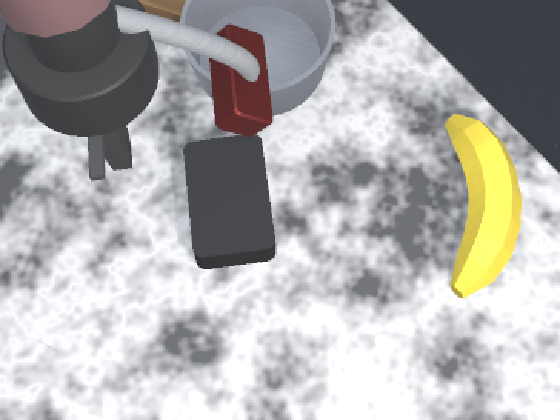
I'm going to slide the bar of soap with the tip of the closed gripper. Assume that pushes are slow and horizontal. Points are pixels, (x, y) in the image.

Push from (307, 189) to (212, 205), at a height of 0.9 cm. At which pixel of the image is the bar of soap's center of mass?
(229, 200)

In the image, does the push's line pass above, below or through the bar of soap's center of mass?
Through it

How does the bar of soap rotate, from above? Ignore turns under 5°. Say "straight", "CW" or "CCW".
straight
